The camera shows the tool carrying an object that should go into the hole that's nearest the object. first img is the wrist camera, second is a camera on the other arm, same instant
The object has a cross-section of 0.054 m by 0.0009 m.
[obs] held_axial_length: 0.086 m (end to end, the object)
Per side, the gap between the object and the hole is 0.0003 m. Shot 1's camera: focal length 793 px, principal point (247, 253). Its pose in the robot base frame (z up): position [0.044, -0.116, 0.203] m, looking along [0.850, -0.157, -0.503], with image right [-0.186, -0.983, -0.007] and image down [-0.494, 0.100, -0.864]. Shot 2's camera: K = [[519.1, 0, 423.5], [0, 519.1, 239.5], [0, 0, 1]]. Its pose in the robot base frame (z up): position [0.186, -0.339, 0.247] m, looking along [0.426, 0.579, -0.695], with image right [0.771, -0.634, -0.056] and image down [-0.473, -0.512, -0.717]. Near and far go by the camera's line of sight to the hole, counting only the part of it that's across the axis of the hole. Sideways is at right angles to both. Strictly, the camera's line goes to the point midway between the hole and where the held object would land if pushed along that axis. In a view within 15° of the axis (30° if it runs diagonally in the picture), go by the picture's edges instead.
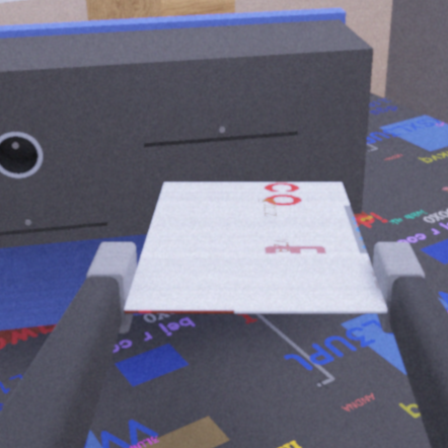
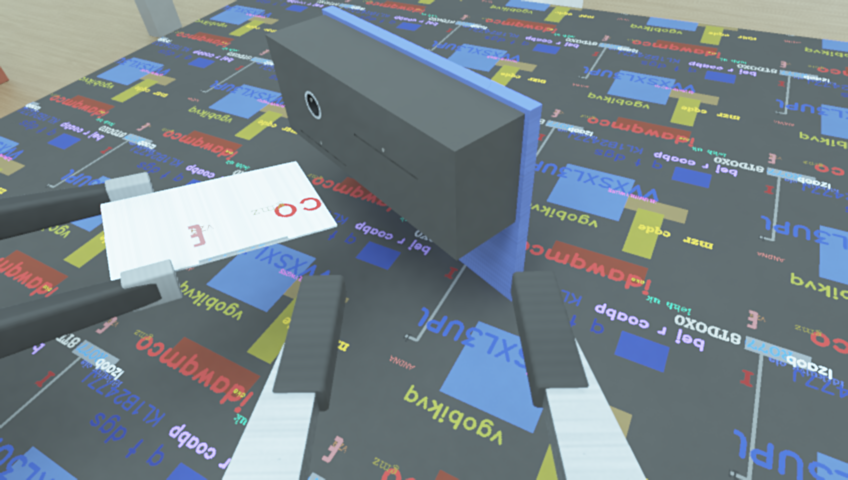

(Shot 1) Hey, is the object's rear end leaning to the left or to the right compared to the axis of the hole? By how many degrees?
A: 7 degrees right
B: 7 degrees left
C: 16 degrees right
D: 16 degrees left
B

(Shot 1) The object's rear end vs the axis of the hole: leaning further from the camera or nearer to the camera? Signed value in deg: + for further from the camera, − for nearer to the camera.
-11

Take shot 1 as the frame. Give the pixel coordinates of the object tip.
(253, 183)

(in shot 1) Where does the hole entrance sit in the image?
(222, 139)

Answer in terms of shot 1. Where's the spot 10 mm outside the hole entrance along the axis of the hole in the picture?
(226, 150)

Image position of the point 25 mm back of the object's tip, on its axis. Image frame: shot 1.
(253, 211)

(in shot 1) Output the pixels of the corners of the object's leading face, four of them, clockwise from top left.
(169, 182), (337, 182), (336, 185), (169, 185)

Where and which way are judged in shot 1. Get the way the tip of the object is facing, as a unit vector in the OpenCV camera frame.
[0.00, -0.39, 0.92]

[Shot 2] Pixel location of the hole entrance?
(384, 155)

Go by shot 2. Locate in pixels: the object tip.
(315, 191)

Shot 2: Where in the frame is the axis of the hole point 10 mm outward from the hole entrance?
(368, 163)

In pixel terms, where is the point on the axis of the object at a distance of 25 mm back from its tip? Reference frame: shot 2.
(260, 205)

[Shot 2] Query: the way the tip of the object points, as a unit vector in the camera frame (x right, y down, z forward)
[0.87, -0.27, 0.40]

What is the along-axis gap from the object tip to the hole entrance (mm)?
41.5

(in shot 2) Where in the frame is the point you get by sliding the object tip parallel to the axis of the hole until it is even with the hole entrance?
(387, 155)

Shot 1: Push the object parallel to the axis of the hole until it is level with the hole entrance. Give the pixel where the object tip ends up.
(230, 134)
